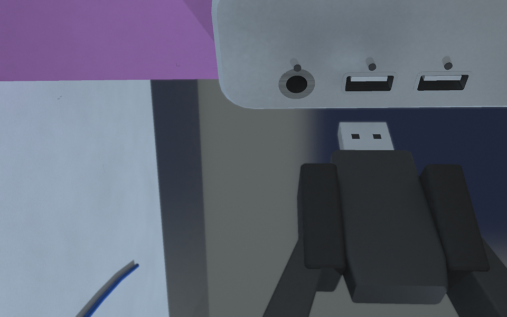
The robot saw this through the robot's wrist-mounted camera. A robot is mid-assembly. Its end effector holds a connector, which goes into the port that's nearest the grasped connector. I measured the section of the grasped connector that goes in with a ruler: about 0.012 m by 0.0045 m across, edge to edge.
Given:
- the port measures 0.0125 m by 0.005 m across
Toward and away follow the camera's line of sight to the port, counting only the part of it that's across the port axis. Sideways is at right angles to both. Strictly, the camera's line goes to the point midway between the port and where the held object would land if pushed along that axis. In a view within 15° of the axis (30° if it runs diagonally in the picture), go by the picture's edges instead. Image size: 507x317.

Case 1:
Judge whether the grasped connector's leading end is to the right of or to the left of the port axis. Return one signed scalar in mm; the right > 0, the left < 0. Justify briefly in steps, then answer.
Tip at (361, 128), port at (369, 83)
Gap along the axis ≈ 11.6 mm
Pushed straight in, it lands at (355, 101)
Its miss has a component of 17.5 px to the left
Scale that way ≈ 3.78 px/mm
Offset = 17.5 / 3.78 = 4.6 mm
So: -4.6
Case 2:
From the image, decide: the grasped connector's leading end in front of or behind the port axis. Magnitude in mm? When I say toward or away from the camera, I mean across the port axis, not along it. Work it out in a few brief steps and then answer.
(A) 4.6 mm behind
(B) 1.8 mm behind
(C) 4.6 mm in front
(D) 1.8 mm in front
Tip at (361, 128), port at (369, 83)
Gap along the axis ≈ 11.6 mm
Pushed straight in, it lands at (355, 101)
Its miss has a component of 13.4 px away from the viewer
Scale that way ≈ 2.89 px/mm
Offset = 13.4 / 2.89 = 4.6 mm
So: A
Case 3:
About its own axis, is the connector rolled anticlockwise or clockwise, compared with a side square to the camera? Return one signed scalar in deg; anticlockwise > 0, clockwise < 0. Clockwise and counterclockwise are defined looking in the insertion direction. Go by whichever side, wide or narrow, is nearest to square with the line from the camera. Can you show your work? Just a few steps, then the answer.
Across its tip, its midline runs from (338, 128) to (384, 128)
Square to the camera, that would run from (338, 133) to (385, 122)
So it's rolled about 18° clockwise
So: -18
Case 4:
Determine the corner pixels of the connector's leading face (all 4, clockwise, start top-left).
(339, 121), (386, 121), (383, 134), (337, 134)
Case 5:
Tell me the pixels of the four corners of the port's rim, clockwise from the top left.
(346, 76), (394, 75), (390, 90), (344, 91)
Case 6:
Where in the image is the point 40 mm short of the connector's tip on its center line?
(391, 263)
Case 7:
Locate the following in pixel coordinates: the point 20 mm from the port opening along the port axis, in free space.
(382, 132)
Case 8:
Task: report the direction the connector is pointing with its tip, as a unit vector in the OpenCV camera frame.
[0.03, -0.70, 0.71]
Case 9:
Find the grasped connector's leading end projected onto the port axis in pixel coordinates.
(376, 110)
